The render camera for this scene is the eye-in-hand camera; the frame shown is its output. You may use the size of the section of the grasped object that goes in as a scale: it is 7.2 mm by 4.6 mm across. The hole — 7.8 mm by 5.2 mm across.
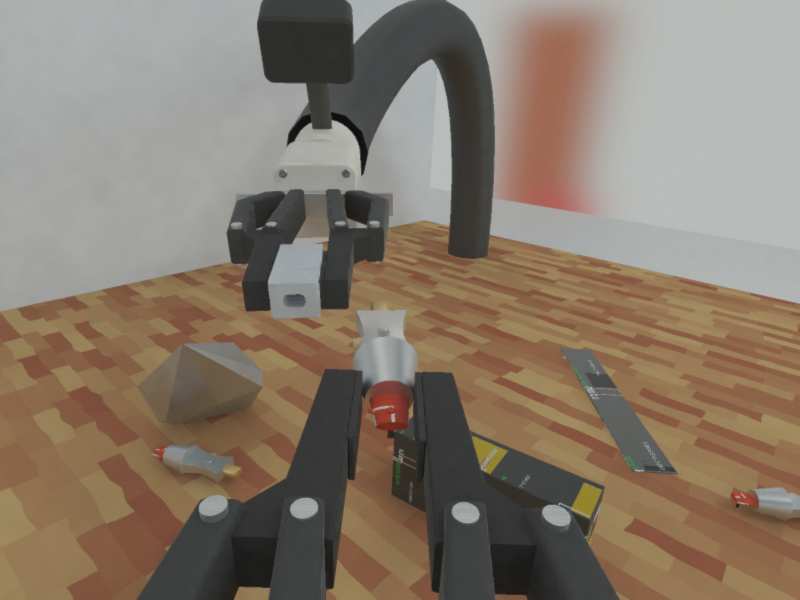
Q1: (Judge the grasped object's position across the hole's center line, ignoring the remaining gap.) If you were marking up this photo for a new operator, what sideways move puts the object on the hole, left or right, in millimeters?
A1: Left, 29.6 mm

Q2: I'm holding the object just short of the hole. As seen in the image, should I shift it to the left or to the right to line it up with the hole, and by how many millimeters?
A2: To the left, 29.6 mm

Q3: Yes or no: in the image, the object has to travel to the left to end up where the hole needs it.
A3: Yes
